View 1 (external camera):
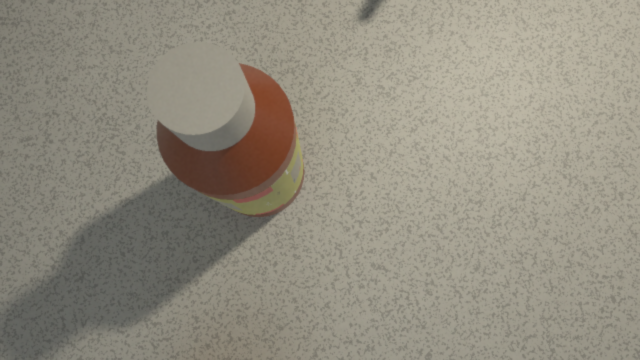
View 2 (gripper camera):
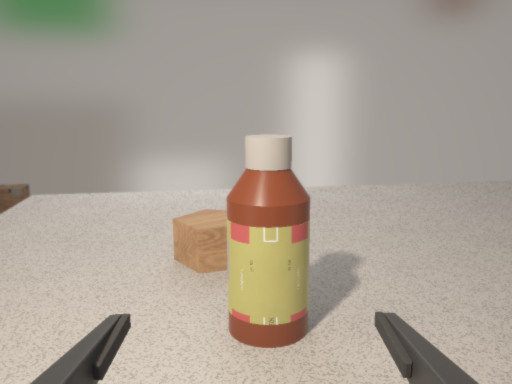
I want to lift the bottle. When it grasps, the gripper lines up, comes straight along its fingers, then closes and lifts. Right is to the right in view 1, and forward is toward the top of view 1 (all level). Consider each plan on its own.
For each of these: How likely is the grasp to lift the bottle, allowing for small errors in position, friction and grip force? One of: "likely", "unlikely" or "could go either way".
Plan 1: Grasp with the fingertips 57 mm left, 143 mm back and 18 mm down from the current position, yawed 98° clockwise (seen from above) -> unlikely
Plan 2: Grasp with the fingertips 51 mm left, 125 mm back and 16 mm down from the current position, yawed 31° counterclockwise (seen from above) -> unlikely
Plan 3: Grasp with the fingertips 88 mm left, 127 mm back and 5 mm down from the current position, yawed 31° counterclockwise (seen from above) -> could go either way
